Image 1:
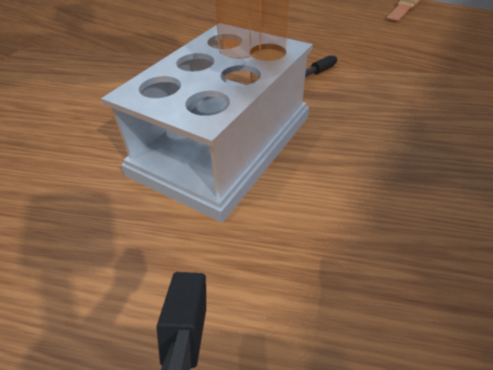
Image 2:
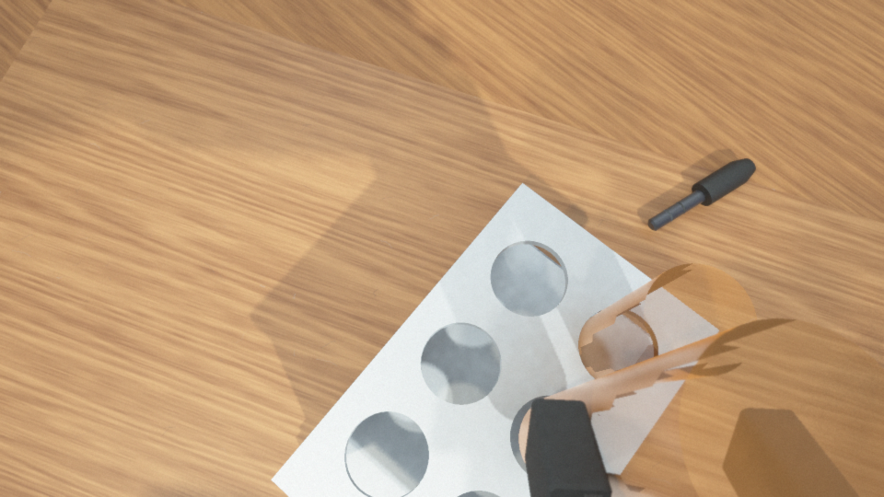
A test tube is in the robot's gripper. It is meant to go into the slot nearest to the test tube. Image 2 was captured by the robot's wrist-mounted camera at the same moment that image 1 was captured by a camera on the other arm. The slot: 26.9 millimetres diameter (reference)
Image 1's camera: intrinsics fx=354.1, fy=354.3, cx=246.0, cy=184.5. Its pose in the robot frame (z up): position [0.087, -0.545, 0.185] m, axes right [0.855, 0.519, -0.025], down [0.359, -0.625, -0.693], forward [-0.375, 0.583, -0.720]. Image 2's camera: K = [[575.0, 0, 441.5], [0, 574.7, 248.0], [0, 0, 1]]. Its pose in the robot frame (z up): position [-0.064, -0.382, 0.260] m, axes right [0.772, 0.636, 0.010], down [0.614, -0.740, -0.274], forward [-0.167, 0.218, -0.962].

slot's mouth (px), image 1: (240, 74)
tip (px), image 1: (239, 50)
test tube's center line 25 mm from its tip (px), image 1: (238, 7)
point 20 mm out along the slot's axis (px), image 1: (239, 45)
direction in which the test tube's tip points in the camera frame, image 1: [0.02, 0.73, 0.69]
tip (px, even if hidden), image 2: (563, 440)
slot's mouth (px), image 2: (551, 438)
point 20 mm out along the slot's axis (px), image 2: (565, 441)
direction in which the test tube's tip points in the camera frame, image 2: [-0.03, 0.32, 0.95]
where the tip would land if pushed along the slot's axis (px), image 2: (551, 438)
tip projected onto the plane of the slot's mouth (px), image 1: (240, 74)

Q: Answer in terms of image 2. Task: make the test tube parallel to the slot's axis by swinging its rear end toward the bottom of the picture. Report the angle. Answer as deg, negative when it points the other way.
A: 3

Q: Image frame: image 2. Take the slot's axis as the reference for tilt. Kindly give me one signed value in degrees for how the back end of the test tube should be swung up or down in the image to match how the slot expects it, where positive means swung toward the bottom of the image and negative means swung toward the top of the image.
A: +3°

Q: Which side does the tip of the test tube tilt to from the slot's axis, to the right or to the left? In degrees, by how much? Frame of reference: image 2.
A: left, 1°
